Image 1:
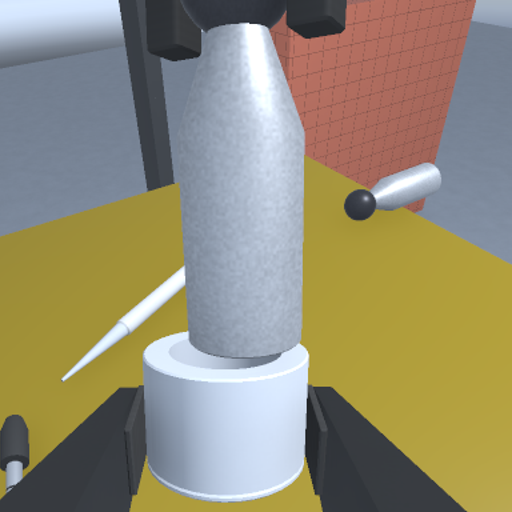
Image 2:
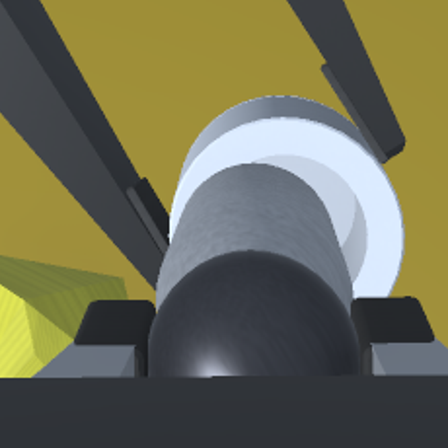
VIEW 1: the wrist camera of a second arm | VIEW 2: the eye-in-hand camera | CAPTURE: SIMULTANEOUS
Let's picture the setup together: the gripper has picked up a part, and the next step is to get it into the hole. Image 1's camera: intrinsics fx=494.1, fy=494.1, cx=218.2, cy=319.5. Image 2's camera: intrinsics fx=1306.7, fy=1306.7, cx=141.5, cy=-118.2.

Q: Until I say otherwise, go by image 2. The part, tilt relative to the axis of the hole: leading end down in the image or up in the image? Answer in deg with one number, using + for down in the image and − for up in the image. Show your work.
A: Leading end at [255, 242]
50 mm back along its center line: [254, 318]
If it were straight, that would be at [257, 349]
The difference has a component of 30.6 px up in the image
At about 8.64 px/mm, that's 30.6 / 8.64 = 3.5 mm
Its back end leans asin(3.5 / 50) = 4° that way, so its leading end points down in the image
Answer: 4
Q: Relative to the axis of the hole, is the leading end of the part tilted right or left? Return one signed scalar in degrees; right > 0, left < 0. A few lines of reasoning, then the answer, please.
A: Leading end at [255, 242]
50 mm back along its center line: [254, 318]
If it were straight, that would be at [257, 349]
The difference has a component of 2.9 px left
At about 8.6 px/mm, that's 2.9 / 8.6 = 0.3 mm
Its back end leans asin(0.3 / 50) = 0° that way
Answer: 0
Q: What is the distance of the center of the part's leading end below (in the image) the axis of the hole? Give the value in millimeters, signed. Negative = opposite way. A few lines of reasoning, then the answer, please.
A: Leading end at [255, 242], hole at [286, 235]
Gap along the axis ≈ 3.5 mm
Pushed straight in, it lands at [255, 237]
Its miss has a component of 2.3 px down in the image
Scale that way ≈ 6.4 px/mm
Offset = 2.3 / 6.4 = 0.4 mm
Answer: 0.4
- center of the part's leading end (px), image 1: [244, 338]
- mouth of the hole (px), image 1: [225, 349]
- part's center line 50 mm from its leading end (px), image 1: [239, 87]
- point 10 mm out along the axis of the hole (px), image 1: [225, 306]
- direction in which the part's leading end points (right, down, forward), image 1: [0.04, 0.95, 0.31]
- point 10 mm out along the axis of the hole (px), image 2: [287, 251]
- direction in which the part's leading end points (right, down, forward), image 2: [0.09, 0.10, 0.99]
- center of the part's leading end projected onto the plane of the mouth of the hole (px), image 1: [244, 353]
